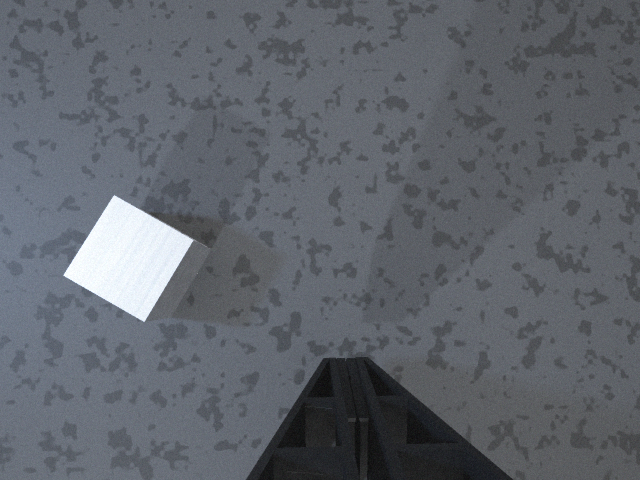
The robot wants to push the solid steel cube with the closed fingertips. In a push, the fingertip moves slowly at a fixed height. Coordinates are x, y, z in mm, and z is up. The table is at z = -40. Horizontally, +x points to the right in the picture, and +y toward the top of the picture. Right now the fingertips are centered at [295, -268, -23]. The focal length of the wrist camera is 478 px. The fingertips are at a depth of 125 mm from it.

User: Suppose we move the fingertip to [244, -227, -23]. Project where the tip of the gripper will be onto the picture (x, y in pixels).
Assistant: [155, 224]

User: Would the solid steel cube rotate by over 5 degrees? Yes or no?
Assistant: Yes
